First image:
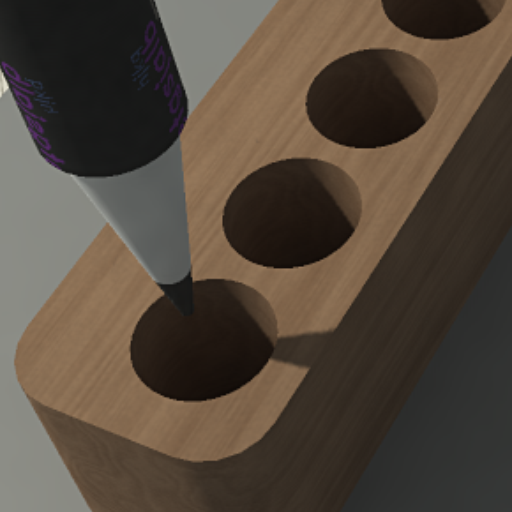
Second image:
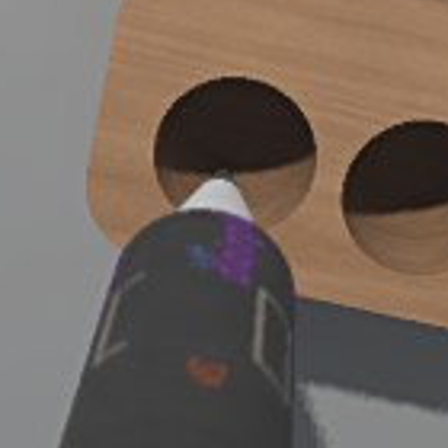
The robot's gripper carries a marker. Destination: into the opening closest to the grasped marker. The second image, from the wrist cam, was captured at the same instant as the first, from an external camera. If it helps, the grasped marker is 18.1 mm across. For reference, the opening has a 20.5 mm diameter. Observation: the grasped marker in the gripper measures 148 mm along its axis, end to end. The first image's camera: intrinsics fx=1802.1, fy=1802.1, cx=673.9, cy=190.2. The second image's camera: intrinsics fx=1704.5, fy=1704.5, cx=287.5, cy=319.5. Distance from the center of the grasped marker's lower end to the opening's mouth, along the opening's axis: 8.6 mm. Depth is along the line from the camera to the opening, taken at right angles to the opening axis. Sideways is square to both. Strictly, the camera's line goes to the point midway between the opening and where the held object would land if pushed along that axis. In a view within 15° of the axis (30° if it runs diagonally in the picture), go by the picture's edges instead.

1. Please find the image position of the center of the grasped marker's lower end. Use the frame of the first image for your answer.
[187, 310]
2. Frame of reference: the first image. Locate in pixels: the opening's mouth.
[204, 338]
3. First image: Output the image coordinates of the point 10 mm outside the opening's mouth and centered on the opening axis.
[188, 298]
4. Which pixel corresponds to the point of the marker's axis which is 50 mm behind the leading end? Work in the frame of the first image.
[90, 66]
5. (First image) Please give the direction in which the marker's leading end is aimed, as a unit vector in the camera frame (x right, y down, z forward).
[0.01, 0.61, 0.79]
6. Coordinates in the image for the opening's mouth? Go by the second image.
[235, 157]
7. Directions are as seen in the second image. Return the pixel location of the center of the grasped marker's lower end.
[223, 176]
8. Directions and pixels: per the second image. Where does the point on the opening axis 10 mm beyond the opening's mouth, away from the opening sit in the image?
[231, 179]
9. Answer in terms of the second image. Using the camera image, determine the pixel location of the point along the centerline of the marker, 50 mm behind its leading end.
[197, 330]
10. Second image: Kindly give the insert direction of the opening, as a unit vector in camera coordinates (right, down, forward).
[0.01, -0.36, 0.93]
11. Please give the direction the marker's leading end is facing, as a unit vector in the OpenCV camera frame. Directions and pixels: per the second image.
[0.01, -0.37, 0.93]
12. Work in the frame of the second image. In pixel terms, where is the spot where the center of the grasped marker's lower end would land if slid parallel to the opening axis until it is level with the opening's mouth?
[226, 156]
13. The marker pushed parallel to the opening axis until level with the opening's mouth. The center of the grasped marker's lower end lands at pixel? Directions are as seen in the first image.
[201, 345]
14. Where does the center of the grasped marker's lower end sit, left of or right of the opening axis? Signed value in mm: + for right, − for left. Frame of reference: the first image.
-0.7
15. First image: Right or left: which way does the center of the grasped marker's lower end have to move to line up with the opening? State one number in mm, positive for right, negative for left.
+0.7
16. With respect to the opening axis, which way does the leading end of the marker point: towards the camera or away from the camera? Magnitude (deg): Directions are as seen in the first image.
0°
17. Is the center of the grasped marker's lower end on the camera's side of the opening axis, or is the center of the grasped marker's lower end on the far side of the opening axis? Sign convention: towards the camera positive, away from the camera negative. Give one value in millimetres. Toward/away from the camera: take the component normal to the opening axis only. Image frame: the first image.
+0.9
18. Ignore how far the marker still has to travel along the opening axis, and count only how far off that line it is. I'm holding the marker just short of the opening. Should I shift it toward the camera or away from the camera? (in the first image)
I should shift it away from the camera.
